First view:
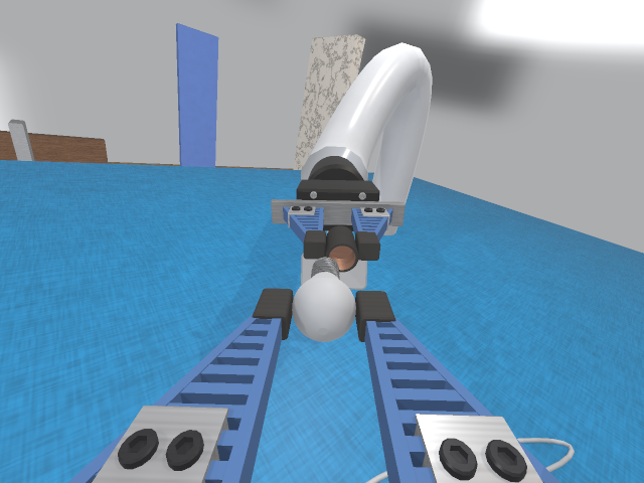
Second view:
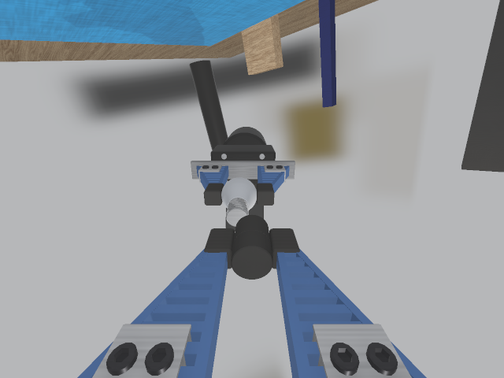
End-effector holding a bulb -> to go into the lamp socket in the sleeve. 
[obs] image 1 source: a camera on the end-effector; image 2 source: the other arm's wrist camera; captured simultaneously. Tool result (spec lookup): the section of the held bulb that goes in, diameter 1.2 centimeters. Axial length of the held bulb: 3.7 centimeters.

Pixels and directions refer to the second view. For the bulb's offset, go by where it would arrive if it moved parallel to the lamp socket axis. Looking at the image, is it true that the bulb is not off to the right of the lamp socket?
Yes

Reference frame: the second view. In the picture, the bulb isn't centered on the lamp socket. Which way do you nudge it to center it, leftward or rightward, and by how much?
Rightward, 8 mm

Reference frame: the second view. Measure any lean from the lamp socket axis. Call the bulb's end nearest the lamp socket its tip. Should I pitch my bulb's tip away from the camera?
No.
